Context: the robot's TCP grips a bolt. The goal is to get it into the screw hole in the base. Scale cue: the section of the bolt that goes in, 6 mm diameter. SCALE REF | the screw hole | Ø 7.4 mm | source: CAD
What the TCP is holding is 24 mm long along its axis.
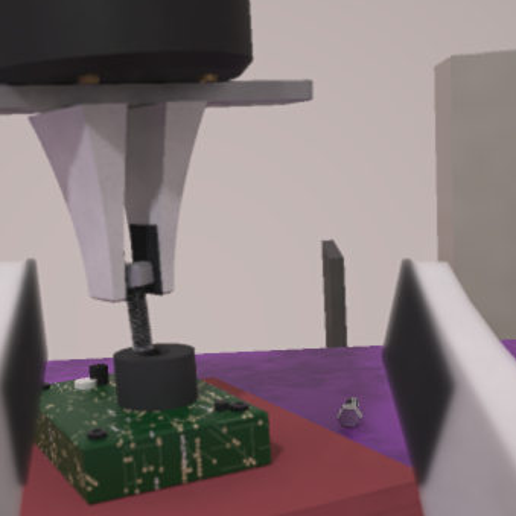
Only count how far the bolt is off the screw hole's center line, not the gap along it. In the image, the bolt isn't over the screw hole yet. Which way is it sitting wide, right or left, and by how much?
Left, 3 mm
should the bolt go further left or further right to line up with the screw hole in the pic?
further right
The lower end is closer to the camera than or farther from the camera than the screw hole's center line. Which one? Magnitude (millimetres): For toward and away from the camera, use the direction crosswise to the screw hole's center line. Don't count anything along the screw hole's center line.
1 mm closer
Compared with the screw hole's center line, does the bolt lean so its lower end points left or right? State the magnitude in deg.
3° right
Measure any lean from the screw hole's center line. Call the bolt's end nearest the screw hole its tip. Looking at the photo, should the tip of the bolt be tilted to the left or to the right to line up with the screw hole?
To the left.
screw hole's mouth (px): (153, 351)
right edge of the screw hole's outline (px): (167, 350)
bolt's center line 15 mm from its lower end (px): (135, 295)
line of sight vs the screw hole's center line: 78°
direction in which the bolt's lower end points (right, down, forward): [0.12, 0.97, 0.19]
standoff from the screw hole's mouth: 1 mm
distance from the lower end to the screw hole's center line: 3 mm
